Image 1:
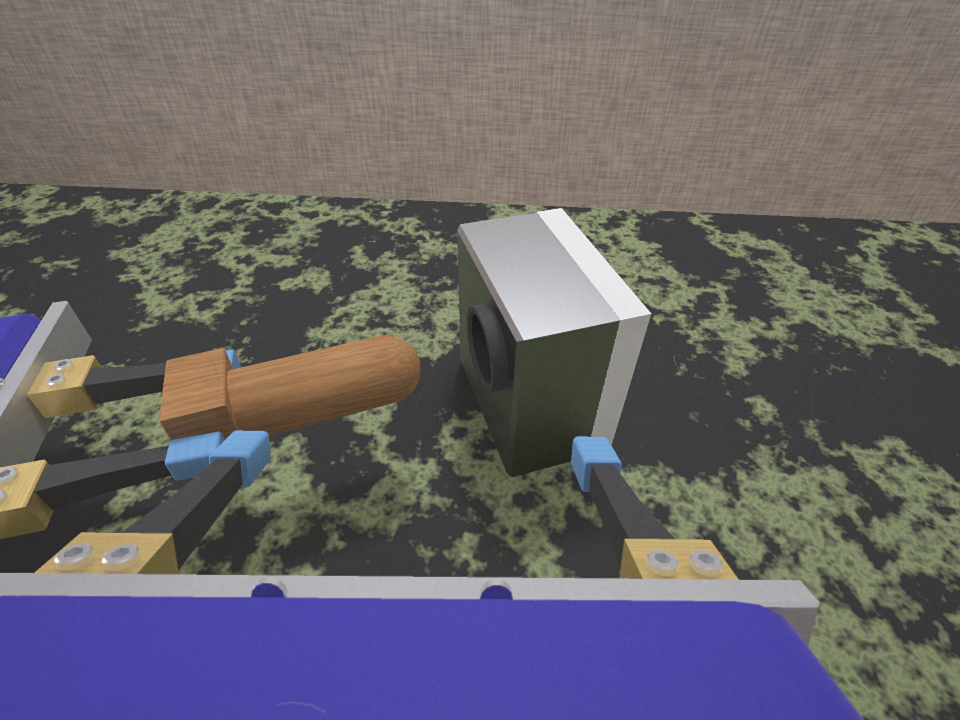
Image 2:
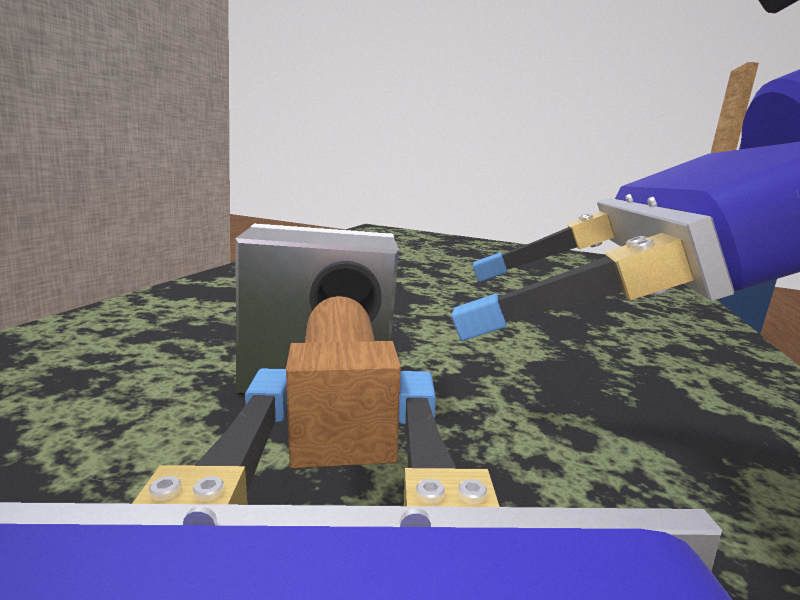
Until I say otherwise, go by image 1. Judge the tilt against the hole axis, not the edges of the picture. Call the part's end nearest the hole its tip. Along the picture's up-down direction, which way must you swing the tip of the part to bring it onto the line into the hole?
Downward
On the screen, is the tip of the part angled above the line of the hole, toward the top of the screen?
Yes
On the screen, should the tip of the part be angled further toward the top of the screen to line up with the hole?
No
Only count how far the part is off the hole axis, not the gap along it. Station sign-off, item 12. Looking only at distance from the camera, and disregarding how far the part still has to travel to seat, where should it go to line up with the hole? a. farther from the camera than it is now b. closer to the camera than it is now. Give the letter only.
b
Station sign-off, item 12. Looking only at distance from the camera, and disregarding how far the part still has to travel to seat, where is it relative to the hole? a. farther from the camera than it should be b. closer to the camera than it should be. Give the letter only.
a
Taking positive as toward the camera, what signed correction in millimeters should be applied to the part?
+3 mm
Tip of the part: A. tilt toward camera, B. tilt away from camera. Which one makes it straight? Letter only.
A
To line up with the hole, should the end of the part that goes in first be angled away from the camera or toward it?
toward
